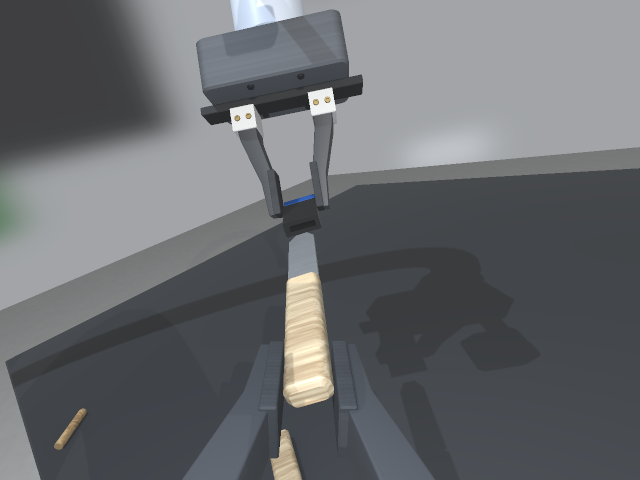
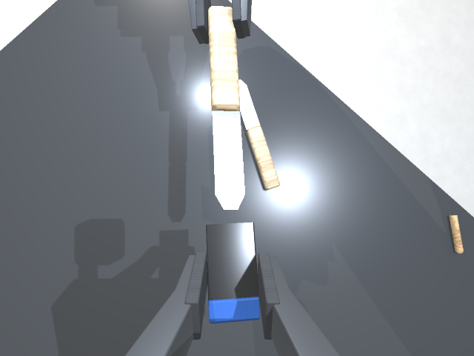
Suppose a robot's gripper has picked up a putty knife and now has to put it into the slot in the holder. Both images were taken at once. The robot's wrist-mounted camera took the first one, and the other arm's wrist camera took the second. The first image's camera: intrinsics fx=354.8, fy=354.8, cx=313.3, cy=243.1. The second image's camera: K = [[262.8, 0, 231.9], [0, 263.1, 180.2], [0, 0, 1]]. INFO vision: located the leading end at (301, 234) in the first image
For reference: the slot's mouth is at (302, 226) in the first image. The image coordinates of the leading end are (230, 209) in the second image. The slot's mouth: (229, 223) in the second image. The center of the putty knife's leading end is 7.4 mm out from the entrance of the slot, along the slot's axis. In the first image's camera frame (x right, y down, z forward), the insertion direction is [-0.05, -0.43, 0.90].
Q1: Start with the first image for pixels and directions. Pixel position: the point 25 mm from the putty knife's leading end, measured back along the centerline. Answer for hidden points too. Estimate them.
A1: (302, 252)
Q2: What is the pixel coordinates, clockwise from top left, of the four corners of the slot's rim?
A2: (287, 227), (314, 219), (316, 225), (289, 232)
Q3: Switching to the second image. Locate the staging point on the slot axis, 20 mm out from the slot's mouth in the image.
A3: (227, 185)
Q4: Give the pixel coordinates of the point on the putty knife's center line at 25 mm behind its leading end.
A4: (228, 164)
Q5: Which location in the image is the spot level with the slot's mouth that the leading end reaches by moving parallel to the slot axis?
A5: (231, 223)
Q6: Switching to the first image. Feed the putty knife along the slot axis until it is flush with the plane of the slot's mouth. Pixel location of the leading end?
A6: (301, 230)
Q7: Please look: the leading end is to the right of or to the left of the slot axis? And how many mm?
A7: left, 0.7 mm
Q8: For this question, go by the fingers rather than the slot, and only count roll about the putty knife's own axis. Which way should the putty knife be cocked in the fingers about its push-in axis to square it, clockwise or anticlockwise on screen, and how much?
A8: clockwise, 19°
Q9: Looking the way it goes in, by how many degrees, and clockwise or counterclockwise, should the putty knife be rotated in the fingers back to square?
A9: It should be rotated 19° clockwise back to square.
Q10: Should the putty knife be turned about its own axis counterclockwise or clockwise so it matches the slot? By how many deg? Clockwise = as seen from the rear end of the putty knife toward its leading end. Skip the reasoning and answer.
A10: clockwise, 3 degrees
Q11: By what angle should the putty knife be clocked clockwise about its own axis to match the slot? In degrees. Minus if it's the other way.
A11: 3
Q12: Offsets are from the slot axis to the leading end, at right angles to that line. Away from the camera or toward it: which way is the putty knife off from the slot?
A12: away
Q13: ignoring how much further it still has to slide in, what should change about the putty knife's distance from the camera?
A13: make it closer
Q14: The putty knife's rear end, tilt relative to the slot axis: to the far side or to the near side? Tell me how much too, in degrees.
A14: far side, 1 degree
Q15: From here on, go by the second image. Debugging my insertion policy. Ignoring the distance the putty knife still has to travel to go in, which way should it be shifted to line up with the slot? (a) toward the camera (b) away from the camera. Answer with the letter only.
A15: a
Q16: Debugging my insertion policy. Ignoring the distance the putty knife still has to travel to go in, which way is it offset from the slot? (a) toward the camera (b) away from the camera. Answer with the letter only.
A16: b
